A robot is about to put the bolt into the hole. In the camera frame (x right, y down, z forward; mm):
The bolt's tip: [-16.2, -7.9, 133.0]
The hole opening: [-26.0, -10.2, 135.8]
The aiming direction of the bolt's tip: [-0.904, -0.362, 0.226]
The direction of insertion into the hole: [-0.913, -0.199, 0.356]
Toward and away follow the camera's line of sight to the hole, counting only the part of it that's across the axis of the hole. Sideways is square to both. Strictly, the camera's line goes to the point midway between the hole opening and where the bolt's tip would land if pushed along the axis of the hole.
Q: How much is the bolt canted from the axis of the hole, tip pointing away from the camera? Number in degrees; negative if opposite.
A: -7.3

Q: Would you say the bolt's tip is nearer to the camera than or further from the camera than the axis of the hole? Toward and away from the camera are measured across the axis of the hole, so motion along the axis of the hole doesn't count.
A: Further

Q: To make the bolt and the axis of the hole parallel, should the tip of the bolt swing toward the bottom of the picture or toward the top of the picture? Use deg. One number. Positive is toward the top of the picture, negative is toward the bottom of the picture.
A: -9.5
